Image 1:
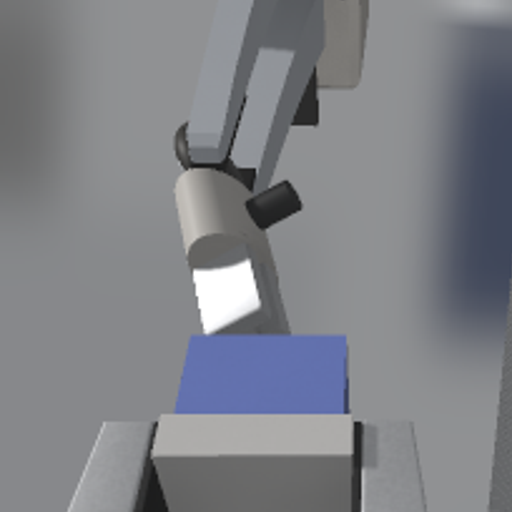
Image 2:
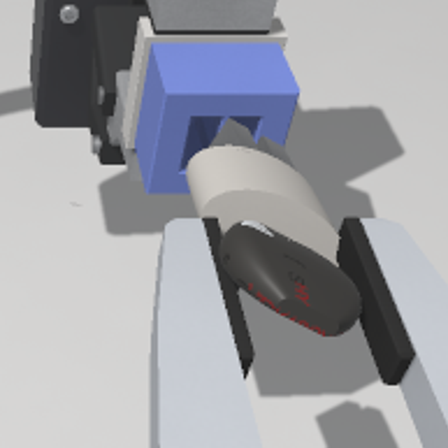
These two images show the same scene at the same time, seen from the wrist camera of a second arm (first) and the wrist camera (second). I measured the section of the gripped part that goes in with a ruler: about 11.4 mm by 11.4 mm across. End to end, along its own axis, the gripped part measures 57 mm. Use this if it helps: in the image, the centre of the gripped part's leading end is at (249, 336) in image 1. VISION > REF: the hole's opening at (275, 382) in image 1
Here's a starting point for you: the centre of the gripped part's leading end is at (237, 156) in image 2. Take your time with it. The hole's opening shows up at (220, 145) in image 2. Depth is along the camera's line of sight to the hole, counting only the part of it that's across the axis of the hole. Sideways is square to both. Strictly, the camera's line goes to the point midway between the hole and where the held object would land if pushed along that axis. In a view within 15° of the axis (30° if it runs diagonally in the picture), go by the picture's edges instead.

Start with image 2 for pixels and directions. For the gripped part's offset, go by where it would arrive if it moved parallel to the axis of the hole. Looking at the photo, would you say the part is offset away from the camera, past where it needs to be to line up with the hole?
No

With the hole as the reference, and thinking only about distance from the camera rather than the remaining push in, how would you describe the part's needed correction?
Further from the camera

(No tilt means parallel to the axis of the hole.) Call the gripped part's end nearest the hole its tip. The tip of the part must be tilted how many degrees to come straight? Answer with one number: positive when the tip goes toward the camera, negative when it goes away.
+17°

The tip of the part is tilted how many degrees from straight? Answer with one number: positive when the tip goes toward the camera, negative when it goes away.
-17°

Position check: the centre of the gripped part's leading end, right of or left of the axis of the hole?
Right

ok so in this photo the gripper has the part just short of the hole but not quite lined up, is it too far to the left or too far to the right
too far to the right

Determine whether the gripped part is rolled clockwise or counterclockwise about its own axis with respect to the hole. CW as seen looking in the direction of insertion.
Clockwise

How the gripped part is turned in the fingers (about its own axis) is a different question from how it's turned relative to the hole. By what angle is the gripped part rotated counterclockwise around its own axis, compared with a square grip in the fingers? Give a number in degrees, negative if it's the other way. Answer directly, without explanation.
-26
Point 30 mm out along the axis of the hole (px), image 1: (288, 260)
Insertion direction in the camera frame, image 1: [0.01, 0.68, -0.74]
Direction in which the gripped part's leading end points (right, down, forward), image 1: [0.28, 0.72, -0.63]
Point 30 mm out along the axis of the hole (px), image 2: (255, 253)
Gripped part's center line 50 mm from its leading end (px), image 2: (296, 293)
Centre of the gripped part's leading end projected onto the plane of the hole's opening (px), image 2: (225, 122)
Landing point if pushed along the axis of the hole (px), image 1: (242, 381)

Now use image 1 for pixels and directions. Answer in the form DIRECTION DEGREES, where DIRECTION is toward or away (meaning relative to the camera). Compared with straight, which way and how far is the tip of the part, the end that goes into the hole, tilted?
away 3

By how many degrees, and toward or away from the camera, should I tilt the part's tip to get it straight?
3 degrees, toward the camera.
